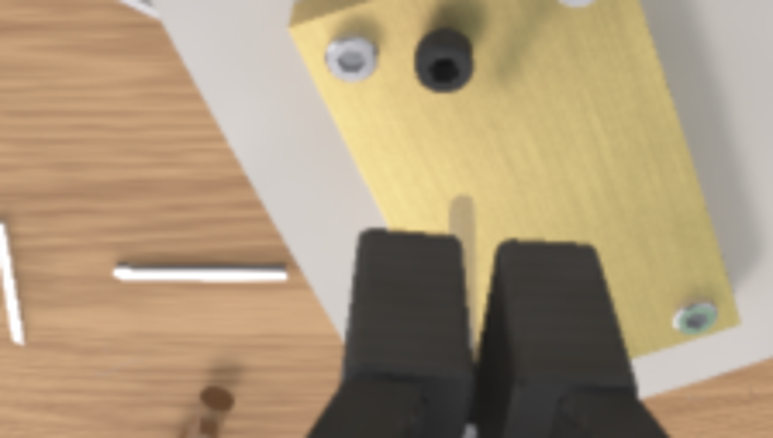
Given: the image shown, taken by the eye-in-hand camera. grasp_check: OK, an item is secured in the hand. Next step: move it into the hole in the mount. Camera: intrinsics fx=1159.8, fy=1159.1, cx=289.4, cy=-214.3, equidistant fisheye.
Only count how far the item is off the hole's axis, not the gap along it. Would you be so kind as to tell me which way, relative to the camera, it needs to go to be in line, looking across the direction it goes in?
Toward the camera
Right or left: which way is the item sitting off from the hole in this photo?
right
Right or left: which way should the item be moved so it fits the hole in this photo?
left
